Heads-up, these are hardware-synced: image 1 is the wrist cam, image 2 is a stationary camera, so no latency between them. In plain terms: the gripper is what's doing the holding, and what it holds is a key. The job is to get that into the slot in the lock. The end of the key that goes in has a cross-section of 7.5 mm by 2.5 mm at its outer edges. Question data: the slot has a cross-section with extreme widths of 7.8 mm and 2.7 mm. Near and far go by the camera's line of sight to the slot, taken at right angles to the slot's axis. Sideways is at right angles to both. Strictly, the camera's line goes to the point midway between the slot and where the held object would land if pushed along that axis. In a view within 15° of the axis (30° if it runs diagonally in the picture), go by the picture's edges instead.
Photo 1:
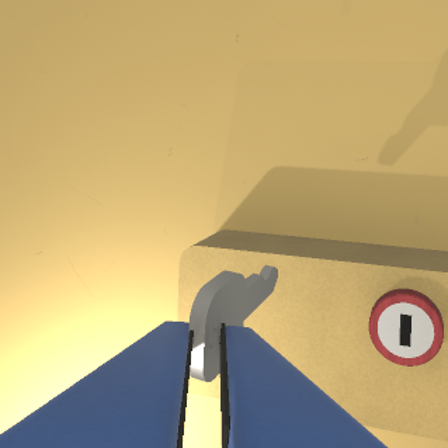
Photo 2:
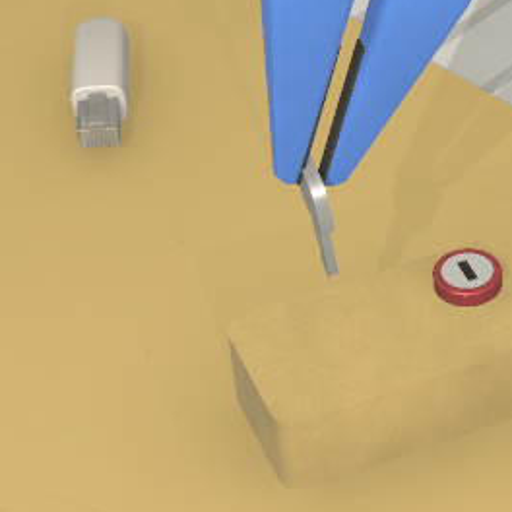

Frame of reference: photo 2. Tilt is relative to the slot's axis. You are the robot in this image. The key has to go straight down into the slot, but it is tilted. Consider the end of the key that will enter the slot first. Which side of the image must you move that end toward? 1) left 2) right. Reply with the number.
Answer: 1

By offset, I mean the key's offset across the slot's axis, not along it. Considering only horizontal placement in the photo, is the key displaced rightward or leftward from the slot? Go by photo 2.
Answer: It's displaced leftward.

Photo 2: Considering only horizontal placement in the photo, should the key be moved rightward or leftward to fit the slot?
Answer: It should be moved rightward.

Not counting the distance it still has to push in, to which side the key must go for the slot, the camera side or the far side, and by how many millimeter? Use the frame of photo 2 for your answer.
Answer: To the far side, 0.6 mm.

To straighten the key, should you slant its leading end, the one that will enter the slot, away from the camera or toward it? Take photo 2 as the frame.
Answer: toward

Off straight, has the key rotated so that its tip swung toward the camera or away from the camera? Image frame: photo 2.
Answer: Away from the camera
